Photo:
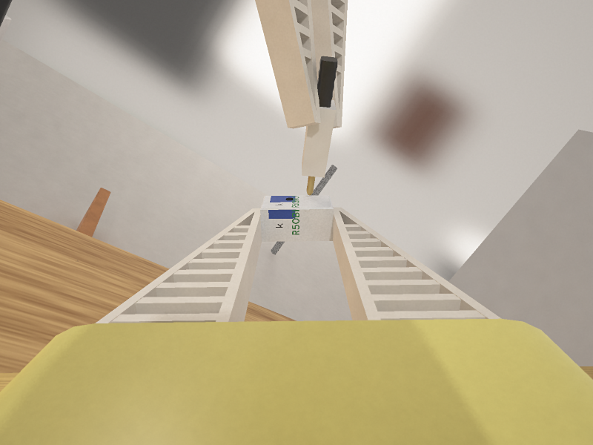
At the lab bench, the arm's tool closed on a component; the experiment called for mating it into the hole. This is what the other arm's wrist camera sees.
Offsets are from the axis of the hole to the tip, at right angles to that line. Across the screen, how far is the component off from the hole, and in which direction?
9.6 mm to the right
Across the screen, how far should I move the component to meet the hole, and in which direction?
9.6 mm to the left
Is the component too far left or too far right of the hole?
right
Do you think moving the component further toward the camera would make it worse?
No
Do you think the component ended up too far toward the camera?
No
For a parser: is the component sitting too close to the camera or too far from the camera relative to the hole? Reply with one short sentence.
It is too far from the camera.
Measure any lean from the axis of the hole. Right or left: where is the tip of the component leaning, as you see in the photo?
left
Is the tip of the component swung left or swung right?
It's swung left.
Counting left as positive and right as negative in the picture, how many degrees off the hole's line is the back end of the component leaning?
-7°
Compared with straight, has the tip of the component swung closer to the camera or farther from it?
farther
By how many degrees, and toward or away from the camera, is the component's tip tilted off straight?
18 degrees, away from the camera.
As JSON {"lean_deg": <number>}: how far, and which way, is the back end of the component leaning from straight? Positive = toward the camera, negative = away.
{"lean_deg": 18}
